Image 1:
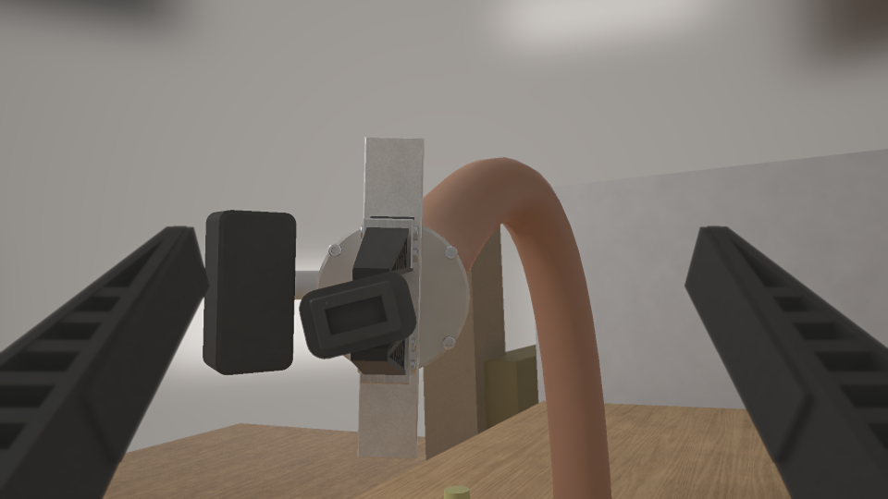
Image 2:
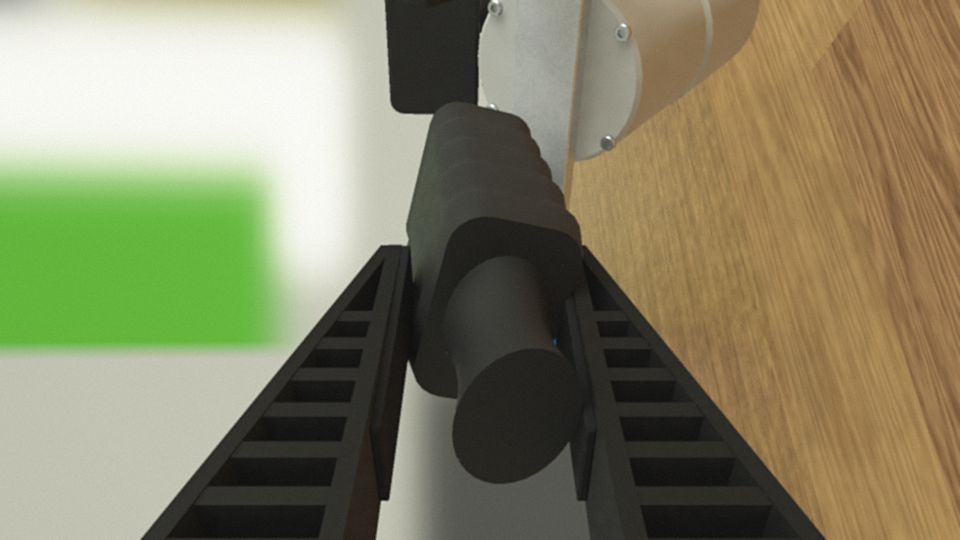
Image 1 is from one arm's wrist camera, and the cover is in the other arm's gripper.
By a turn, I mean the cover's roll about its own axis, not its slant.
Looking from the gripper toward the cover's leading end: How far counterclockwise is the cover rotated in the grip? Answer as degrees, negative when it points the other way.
-15

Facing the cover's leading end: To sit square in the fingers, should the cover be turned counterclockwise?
no

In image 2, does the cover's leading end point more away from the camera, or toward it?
away
